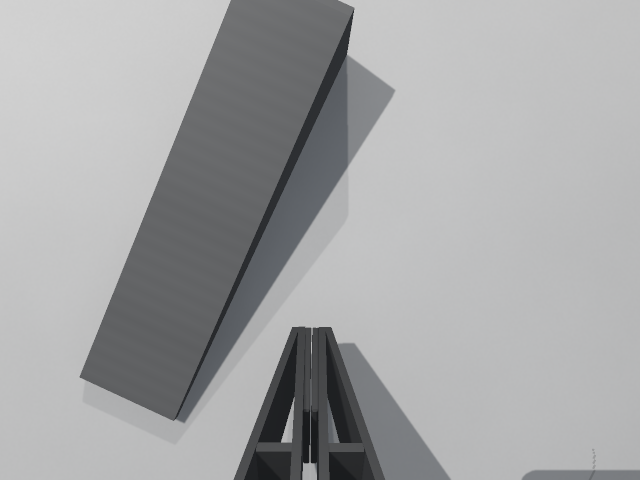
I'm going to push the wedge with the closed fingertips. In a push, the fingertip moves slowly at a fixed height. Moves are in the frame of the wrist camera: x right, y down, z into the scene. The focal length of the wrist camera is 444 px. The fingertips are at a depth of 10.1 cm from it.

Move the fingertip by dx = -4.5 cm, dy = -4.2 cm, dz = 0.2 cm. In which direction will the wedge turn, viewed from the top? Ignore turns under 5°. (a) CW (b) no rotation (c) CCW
a
